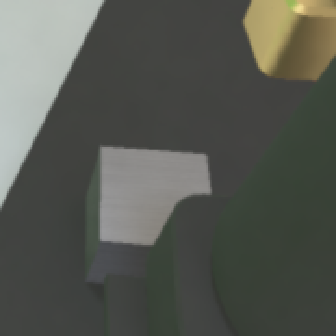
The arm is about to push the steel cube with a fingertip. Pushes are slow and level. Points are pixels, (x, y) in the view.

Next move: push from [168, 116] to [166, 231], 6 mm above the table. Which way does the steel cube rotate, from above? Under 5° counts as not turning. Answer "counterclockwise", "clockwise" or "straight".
clockwise
